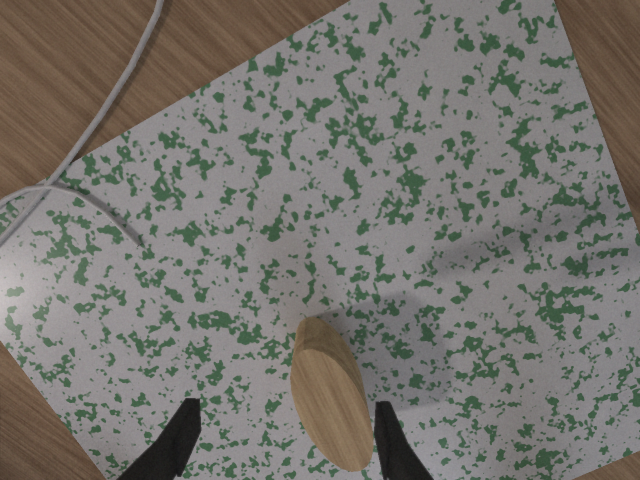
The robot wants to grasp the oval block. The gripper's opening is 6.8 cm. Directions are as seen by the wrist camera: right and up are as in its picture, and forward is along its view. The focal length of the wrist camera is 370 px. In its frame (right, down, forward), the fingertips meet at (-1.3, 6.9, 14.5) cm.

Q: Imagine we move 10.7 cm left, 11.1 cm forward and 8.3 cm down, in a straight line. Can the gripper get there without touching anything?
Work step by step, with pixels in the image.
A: Path of the gripper's tip: (287, 415) to (148, 458)
Height above the table: 8.7 cm to -0.6 cm
After 16.4 cm, a finger hits the table at (99, 448).
Answer: No.
